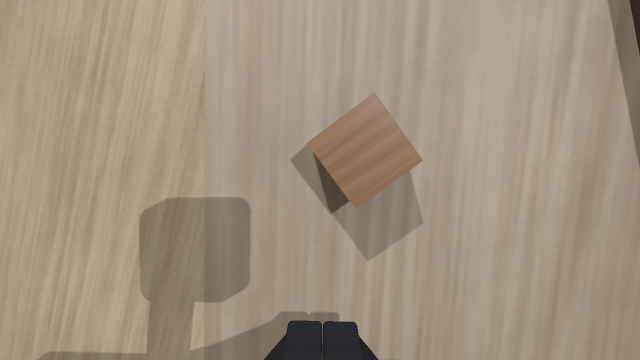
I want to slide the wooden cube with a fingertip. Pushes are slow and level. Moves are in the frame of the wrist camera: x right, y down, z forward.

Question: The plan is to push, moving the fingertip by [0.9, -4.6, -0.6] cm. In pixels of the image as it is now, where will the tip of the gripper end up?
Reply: [353, 193]

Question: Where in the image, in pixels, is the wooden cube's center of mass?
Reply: [361, 150]

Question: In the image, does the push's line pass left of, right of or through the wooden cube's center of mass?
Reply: Through it

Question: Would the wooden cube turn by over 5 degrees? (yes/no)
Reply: no

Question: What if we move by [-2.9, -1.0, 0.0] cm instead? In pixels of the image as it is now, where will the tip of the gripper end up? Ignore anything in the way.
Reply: [231, 305]
